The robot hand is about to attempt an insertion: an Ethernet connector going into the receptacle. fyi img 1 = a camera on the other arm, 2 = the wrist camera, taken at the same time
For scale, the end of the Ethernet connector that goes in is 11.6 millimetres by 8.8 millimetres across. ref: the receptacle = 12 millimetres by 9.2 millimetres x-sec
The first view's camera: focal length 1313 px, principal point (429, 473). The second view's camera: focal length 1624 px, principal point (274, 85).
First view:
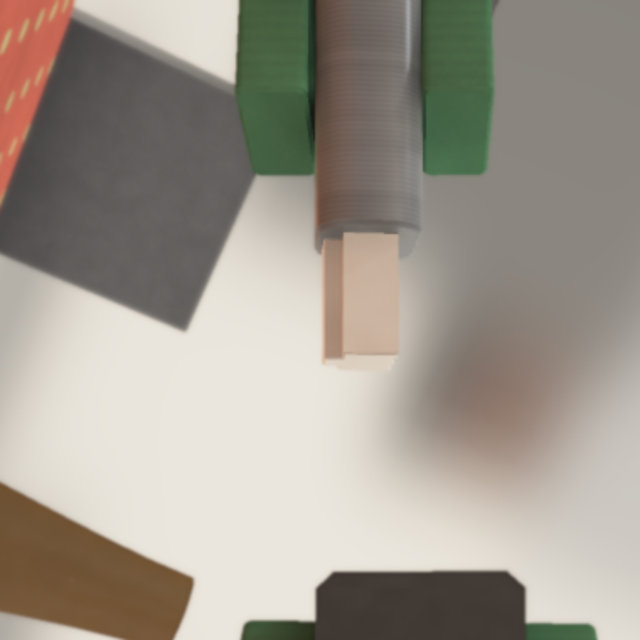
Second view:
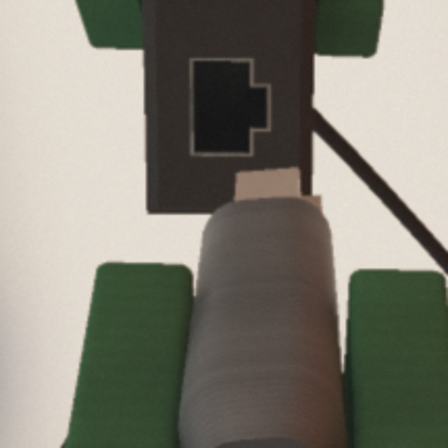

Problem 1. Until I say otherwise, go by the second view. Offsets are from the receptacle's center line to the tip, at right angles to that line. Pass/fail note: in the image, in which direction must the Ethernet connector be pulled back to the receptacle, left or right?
Left

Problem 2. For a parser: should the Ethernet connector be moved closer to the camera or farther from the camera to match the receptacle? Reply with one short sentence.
It should be moved closer to the camera.

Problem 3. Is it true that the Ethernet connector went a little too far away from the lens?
Yes

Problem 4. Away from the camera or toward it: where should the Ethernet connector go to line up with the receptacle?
Toward it

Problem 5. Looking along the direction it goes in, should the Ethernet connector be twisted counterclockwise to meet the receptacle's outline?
No.
